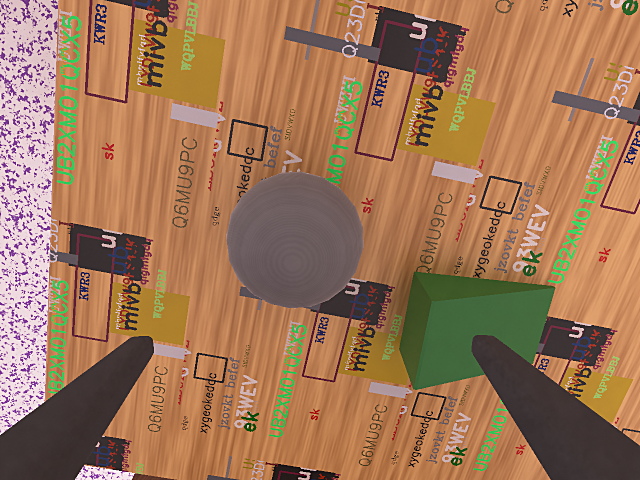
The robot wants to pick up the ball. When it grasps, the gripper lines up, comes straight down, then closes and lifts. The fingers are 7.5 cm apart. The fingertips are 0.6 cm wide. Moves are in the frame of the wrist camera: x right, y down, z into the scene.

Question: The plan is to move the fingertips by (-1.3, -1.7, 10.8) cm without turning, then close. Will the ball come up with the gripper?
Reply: No
